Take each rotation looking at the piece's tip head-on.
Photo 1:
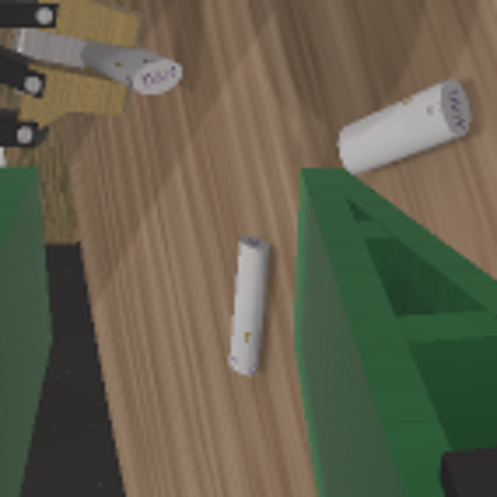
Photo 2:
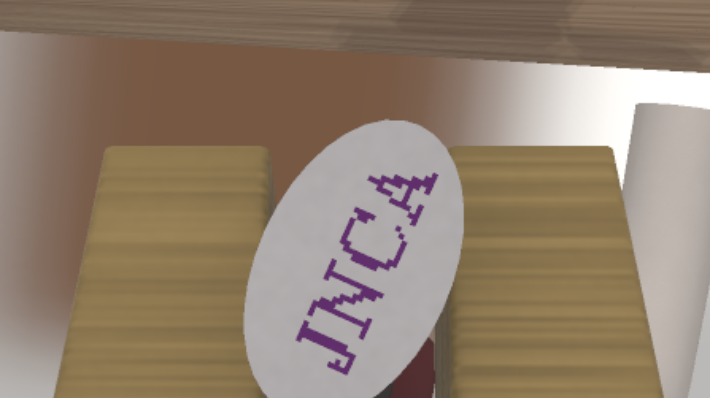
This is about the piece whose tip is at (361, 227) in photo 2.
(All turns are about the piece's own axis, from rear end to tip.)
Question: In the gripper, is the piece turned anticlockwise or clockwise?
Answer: Anticlockwise
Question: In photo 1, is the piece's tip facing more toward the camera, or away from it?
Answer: Toward
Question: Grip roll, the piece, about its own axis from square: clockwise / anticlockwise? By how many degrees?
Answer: Anticlockwise, 24°
